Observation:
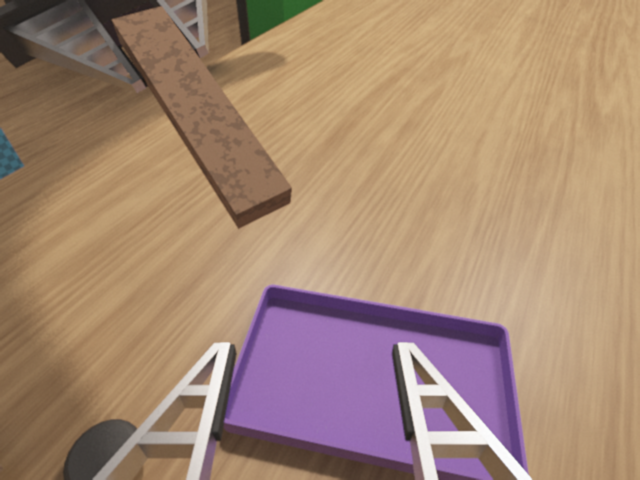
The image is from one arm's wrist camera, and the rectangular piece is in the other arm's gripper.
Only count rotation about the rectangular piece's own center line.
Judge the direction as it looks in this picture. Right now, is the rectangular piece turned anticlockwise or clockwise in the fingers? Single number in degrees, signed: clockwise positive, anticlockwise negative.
11
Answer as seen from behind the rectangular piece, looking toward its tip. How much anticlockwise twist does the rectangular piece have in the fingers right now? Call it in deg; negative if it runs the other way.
11
